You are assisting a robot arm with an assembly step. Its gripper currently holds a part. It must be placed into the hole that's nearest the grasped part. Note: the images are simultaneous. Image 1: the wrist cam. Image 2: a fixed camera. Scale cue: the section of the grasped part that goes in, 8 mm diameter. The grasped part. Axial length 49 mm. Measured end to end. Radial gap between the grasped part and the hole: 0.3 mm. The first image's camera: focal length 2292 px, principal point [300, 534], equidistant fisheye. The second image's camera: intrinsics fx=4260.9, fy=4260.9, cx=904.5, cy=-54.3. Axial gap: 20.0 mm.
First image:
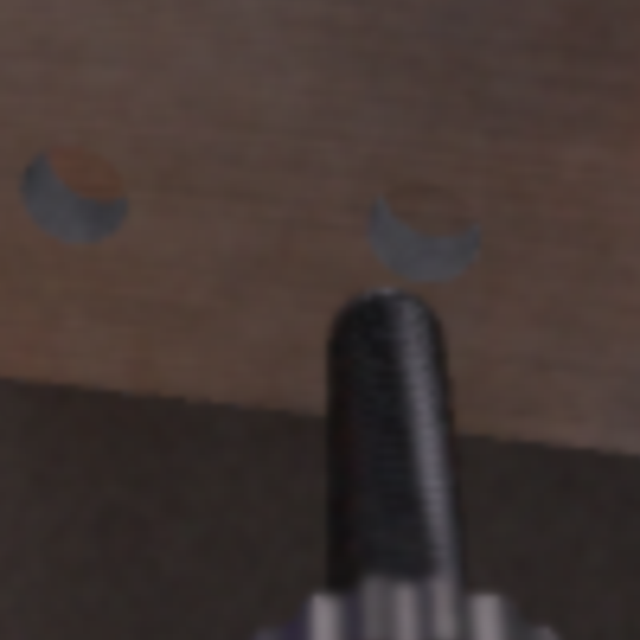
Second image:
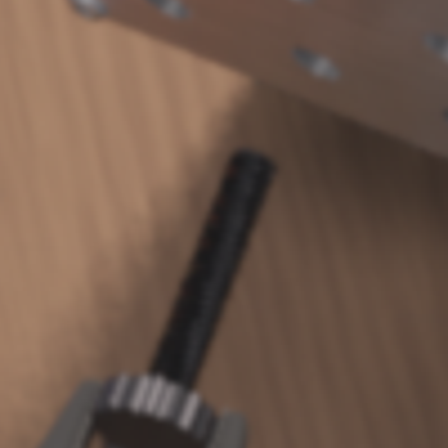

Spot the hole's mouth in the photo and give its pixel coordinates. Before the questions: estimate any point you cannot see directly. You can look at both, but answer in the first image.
[423, 233]
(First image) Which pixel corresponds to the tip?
[386, 337]
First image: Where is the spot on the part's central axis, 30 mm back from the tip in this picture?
[397, 584]
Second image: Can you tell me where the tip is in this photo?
[254, 160]
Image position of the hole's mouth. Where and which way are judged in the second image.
[315, 63]
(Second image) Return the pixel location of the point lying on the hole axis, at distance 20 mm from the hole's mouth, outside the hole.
[256, 168]
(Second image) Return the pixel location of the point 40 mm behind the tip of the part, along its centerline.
[169, 383]
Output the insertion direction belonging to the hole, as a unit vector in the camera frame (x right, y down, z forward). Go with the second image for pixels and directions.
[0.40, -0.81, 0.42]
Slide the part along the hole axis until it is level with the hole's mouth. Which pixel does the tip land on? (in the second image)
[313, 54]
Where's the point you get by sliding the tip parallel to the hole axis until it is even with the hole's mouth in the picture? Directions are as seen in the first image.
[428, 195]
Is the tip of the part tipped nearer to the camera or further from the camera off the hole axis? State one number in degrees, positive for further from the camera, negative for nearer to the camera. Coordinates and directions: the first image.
7
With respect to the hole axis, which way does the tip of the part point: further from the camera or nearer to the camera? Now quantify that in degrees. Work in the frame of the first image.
Further, 7°
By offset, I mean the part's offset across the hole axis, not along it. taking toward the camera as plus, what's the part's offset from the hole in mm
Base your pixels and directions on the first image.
+3 mm
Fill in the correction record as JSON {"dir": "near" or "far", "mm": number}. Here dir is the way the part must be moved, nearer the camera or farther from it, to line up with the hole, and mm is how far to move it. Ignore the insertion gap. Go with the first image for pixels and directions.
{"dir": "far", "mm": 3}
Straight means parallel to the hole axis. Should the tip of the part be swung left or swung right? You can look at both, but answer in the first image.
It should be swung right.
